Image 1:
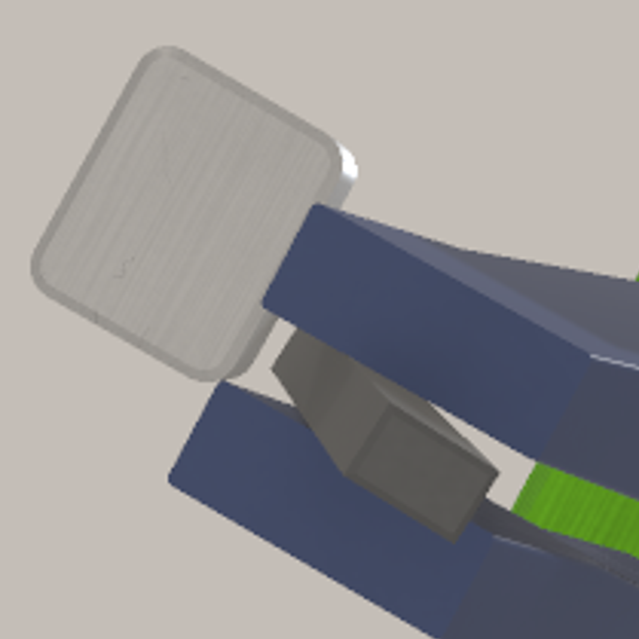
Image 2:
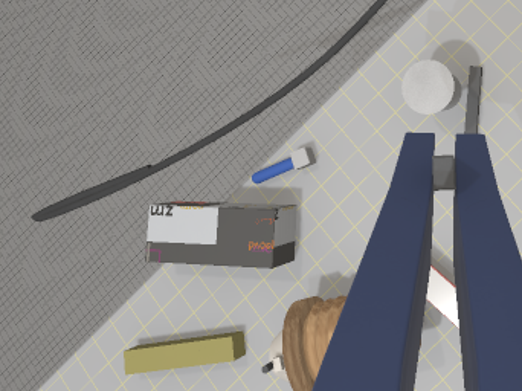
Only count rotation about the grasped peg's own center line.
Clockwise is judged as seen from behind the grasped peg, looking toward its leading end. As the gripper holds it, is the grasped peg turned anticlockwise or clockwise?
Anticlockwise
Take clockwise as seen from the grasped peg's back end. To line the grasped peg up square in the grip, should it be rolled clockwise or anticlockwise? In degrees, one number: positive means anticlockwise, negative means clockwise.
-4
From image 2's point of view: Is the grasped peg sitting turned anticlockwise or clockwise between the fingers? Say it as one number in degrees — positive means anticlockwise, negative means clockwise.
4
